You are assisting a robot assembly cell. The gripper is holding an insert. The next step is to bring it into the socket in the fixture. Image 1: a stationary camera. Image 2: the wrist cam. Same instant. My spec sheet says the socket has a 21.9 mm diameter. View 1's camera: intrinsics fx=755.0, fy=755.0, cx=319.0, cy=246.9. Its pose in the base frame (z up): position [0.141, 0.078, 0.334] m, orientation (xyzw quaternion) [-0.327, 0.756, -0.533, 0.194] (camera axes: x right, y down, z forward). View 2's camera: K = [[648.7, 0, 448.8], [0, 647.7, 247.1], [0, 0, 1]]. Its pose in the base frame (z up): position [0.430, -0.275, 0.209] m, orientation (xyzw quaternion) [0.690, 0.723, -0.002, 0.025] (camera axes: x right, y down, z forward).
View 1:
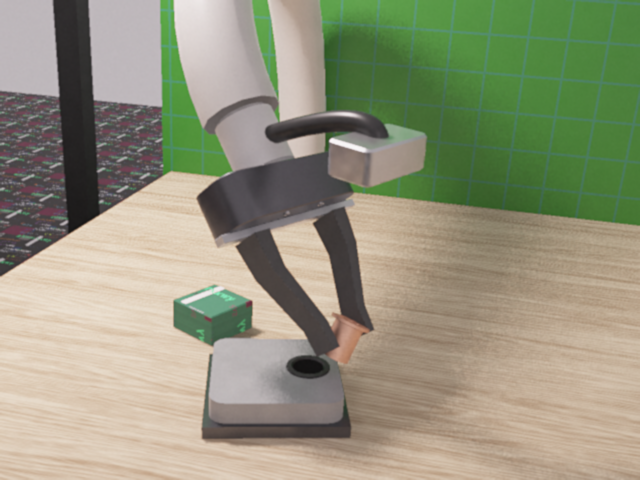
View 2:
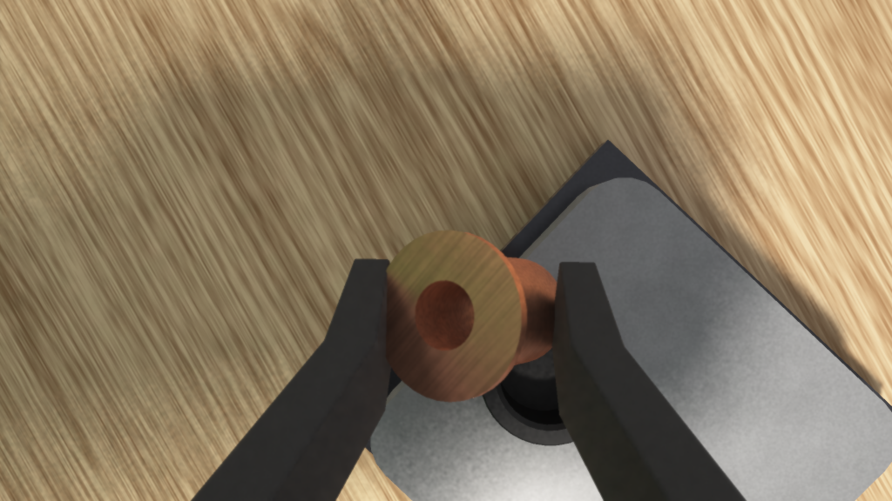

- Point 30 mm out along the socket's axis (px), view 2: (570, 416)
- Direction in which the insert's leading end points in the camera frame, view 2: [0.52, 0.05, 0.85]
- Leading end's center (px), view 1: (333, 357)
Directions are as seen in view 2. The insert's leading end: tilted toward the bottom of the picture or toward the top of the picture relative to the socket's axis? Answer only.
Down
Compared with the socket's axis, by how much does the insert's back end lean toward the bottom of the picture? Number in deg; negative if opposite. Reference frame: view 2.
-5
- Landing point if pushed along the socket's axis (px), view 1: (332, 369)
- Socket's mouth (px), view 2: (549, 376)
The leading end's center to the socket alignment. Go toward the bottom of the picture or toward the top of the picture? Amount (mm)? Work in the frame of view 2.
Down, 15.8 mm
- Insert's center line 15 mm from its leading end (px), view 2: (480, 312)
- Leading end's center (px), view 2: (515, 310)
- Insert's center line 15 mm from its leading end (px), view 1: (343, 337)
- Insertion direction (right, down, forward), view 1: [-0.05, 0.93, 0.36]
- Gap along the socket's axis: 10.1 mm
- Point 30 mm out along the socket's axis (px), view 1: (310, 327)
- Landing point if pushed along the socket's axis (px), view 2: (512, 304)
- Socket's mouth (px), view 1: (308, 365)
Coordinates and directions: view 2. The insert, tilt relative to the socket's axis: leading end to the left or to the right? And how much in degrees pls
Right, 29°
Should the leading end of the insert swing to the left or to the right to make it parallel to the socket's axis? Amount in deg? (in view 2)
Left, 29°
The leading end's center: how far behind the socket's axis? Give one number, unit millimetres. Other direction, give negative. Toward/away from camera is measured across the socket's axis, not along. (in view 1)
-4.0
